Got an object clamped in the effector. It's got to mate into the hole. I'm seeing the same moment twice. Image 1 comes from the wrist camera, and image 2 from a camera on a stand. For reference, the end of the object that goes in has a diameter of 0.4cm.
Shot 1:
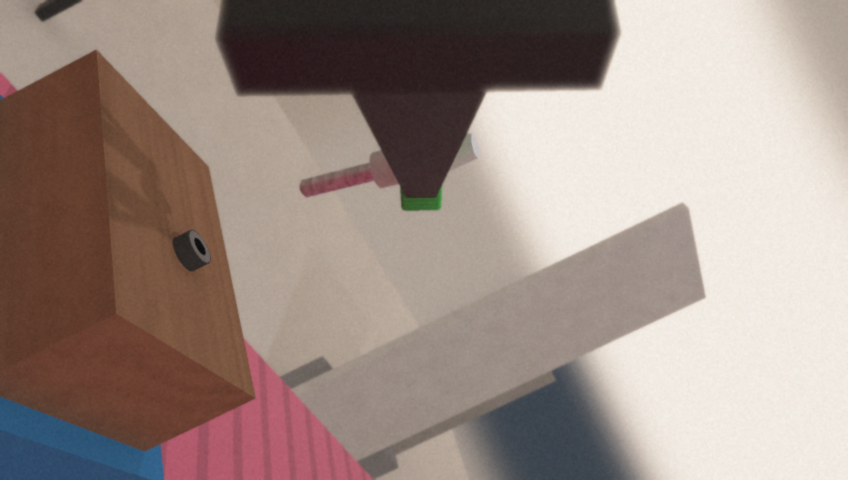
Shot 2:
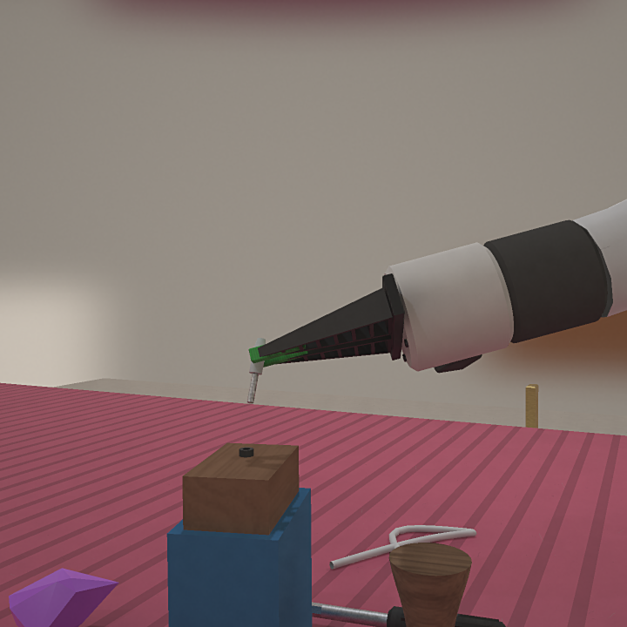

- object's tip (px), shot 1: (302, 188)
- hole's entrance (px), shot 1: (199, 246)
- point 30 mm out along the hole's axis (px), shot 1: (319, 186)
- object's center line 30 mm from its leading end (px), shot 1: (431, 156)
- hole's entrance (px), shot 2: (246, 448)
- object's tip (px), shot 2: (250, 403)
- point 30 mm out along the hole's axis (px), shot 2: (245, 398)
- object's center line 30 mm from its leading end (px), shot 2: (258, 353)
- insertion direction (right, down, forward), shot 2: [0.01, 1.00, 0.04]
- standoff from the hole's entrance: 26.9 mm
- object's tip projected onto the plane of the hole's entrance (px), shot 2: (250, 448)
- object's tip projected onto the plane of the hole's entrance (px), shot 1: (193, 243)
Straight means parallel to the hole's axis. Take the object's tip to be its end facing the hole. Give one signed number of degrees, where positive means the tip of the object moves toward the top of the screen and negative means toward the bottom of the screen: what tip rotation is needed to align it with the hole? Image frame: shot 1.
-11
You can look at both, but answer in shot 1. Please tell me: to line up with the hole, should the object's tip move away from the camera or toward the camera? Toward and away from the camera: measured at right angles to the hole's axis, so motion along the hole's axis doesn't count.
away
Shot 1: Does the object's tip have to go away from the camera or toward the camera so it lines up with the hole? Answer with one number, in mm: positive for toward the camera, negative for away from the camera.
-2.2
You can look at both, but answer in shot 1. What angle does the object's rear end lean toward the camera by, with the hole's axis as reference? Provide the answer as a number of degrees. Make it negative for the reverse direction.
18
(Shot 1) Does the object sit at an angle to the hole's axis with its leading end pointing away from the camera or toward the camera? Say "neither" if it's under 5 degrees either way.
away
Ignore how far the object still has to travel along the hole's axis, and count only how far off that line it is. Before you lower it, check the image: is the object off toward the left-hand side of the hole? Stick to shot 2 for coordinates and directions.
No
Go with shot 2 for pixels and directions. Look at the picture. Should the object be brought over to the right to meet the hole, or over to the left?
left
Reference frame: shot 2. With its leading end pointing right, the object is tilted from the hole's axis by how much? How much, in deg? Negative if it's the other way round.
-11
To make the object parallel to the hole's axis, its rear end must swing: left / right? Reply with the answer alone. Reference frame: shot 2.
left
